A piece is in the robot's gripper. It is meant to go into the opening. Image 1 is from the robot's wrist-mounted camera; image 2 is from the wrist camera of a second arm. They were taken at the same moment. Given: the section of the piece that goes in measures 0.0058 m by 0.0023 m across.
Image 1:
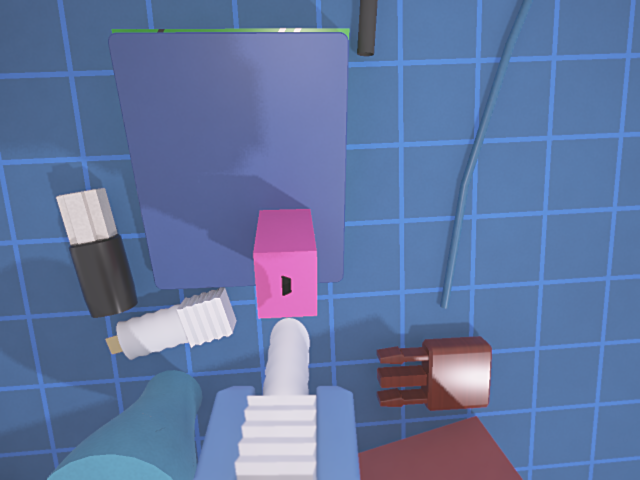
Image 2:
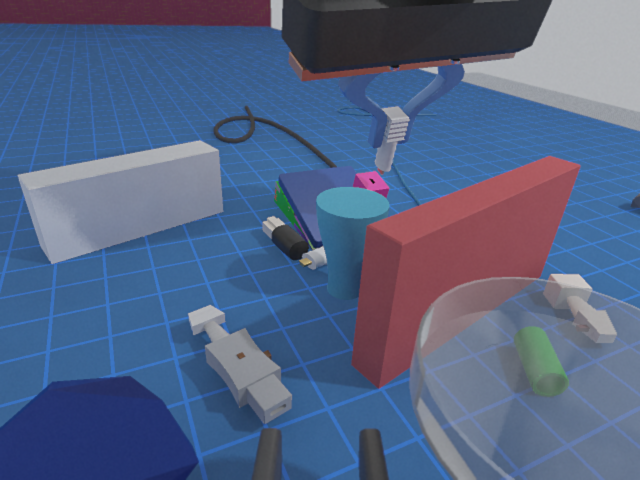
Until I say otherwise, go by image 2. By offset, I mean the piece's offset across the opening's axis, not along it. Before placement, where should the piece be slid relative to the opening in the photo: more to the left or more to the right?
It should be slid more to the left.

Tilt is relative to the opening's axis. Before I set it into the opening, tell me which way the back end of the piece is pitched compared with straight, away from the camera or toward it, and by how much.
Toward the camera by 4°

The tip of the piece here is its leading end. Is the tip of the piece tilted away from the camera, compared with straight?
Yes

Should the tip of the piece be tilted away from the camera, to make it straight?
No

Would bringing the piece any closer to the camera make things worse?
Yes

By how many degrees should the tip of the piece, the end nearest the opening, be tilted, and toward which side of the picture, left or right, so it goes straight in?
2° to the left

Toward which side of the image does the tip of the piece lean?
Right
